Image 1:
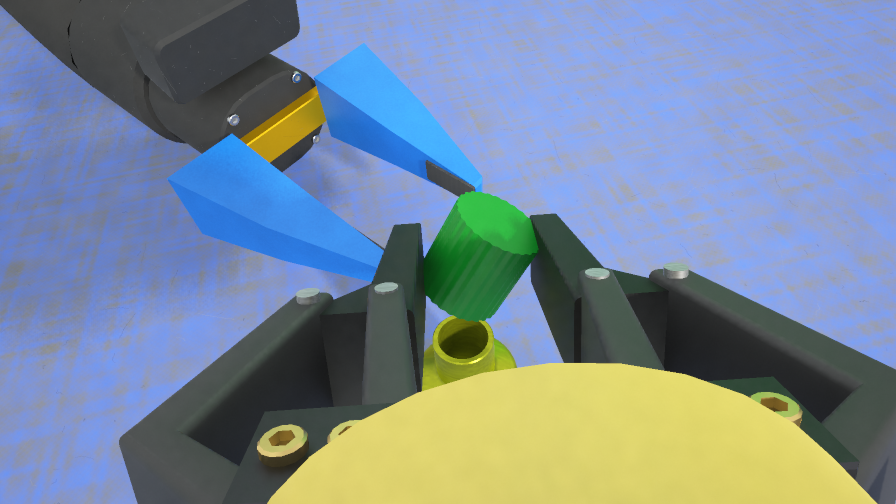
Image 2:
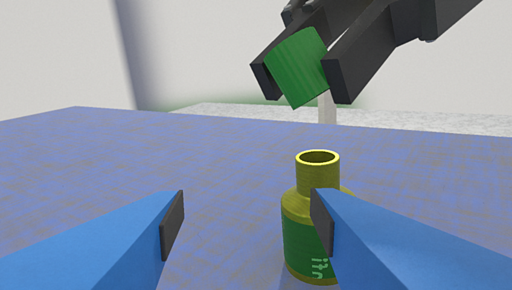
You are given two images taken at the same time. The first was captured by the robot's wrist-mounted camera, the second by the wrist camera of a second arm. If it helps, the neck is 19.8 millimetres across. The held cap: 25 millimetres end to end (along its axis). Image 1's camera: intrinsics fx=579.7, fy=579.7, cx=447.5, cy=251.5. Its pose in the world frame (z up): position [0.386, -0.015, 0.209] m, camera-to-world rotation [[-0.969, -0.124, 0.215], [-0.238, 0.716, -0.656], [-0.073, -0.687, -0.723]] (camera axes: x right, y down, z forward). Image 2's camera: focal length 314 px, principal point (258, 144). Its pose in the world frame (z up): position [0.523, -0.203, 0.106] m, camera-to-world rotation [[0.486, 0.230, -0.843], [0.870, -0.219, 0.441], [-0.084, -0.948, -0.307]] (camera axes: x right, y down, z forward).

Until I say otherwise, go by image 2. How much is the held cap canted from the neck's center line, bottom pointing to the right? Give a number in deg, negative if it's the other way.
28.9
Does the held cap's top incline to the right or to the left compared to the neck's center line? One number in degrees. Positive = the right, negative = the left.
-28.9
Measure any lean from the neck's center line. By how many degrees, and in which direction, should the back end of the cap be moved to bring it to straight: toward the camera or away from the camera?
11.5°, toward the camera
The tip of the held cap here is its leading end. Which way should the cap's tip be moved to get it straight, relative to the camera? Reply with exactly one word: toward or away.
away
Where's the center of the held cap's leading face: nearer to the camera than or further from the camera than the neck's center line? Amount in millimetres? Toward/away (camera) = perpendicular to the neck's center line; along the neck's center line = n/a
further, 1.9 mm
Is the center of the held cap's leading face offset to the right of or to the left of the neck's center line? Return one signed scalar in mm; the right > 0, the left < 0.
1.3
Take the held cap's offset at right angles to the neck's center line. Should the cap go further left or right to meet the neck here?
left
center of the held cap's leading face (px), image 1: (458, 288)
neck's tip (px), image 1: (462, 337)
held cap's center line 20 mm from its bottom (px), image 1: (491, 235)
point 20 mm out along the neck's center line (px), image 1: (459, 298)
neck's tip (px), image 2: (317, 156)
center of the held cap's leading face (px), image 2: (318, 95)
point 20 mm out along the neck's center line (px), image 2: (315, 113)
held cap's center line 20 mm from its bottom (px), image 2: (294, 54)
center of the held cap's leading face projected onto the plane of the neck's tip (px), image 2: (319, 155)
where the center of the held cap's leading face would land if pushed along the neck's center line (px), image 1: (463, 343)
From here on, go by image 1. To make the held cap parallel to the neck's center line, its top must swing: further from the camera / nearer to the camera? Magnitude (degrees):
nearer, 8.2°
